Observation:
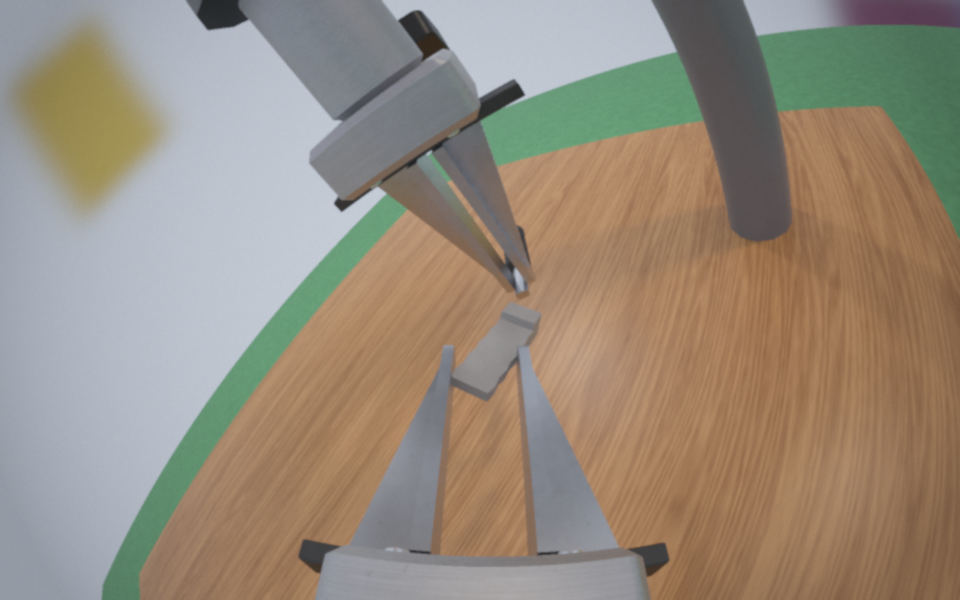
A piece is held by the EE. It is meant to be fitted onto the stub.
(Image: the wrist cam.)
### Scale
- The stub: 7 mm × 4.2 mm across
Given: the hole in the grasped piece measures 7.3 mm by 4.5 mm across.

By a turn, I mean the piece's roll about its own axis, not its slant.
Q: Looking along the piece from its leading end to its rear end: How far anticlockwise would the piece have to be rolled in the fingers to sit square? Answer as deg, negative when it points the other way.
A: -6.2
